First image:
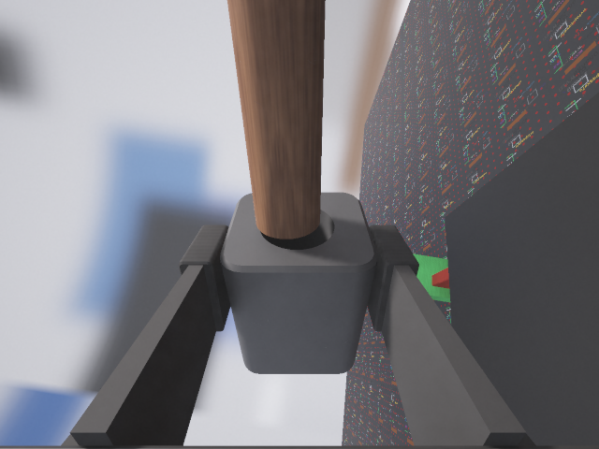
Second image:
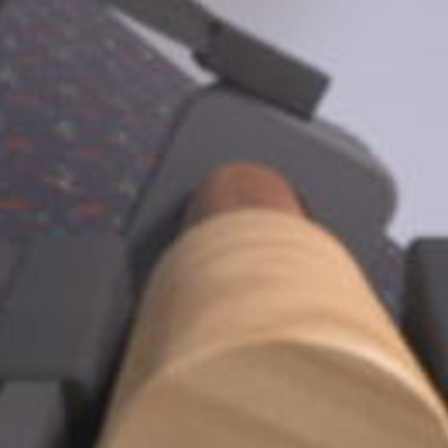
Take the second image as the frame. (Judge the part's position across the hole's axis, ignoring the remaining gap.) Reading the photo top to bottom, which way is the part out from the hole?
Toward the top
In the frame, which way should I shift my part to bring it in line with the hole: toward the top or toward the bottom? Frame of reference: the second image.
bottom
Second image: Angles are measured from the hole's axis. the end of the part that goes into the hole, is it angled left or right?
left
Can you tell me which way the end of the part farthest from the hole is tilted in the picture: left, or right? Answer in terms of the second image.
Right
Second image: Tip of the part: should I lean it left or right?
Right.
